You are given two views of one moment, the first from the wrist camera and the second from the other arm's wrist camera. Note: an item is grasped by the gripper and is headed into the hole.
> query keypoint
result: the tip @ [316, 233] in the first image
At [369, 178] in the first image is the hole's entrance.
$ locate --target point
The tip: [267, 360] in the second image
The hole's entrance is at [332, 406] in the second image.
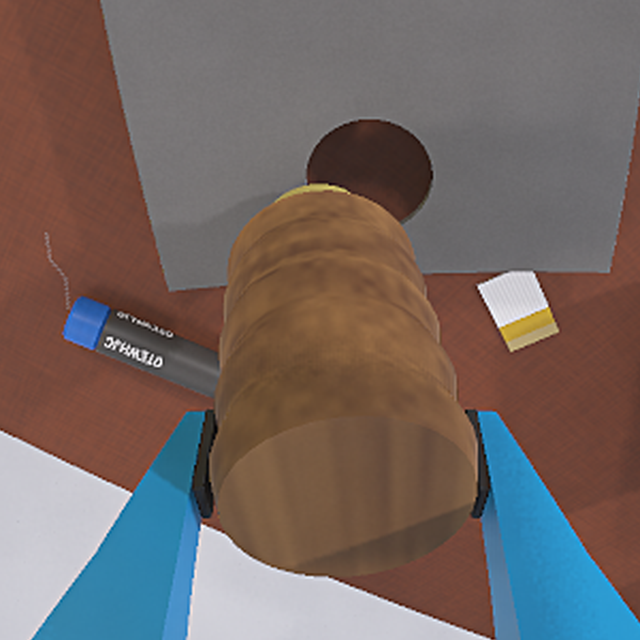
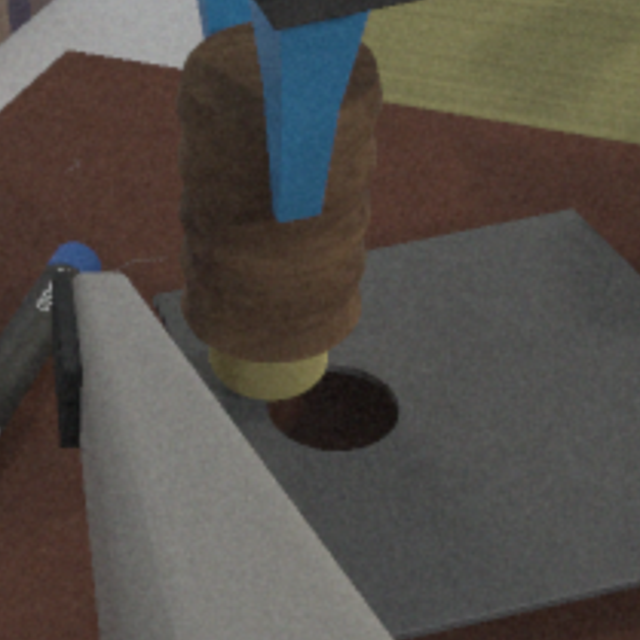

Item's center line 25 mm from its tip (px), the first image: [324, 296]
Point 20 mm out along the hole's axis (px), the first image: [373, 218]
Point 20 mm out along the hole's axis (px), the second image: [336, 333]
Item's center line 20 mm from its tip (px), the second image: [270, 292]
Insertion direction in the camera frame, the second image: [0.12, 0.77, 0.62]
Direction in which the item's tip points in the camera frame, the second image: [0.12, 0.72, 0.69]
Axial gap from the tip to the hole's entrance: 5.8 mm
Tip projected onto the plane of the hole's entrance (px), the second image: [267, 380]
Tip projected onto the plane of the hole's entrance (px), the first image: [317, 221]
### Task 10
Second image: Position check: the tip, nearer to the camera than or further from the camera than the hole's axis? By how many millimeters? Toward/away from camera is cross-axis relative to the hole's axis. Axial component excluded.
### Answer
Further, 7.4 mm
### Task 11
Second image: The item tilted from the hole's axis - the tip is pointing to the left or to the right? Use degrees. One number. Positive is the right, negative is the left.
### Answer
-1
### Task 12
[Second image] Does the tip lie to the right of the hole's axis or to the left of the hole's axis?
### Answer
Left
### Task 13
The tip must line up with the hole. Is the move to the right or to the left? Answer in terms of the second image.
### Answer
Right
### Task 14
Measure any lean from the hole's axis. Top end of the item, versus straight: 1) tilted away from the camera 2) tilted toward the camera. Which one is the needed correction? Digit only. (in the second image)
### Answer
1
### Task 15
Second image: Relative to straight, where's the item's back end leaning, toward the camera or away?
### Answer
It's leaning toward the camera.
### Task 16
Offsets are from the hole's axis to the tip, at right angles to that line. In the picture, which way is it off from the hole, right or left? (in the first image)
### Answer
left
